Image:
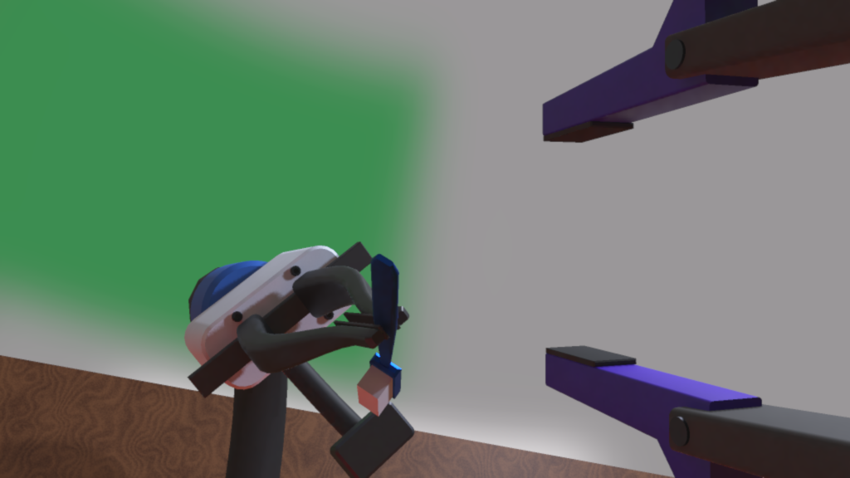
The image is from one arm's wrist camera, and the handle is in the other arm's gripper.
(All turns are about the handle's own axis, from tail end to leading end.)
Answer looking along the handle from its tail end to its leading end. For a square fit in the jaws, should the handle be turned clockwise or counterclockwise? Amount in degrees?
counterclockwise, 12°

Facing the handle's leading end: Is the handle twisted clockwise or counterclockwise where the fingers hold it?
counterclockwise

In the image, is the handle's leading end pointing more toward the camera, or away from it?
toward

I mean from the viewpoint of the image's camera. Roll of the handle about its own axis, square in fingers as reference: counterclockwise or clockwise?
counterclockwise
